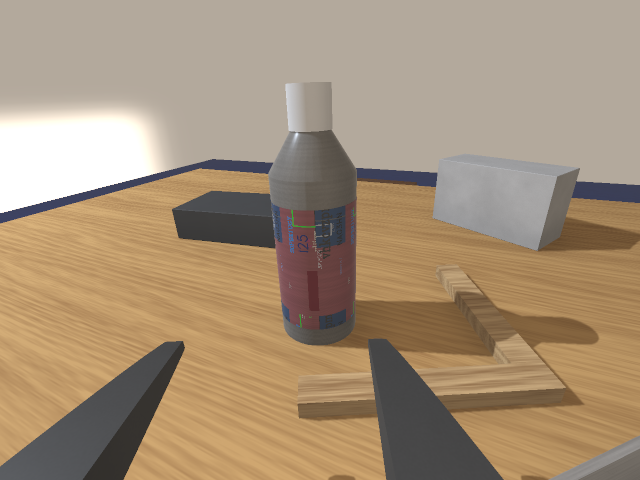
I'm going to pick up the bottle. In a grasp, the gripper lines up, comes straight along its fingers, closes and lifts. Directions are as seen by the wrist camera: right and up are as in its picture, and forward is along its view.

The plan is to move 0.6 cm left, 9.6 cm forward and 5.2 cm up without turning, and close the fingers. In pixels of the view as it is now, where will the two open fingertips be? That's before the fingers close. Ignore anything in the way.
(231, 231) and (340, 228)

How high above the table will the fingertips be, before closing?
8.1 cm

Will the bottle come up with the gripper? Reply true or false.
false

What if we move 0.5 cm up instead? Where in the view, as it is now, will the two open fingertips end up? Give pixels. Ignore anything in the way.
(184, 332) and (368, 330)

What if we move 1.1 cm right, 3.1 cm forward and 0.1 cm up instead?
(229, 323) and (380, 321)
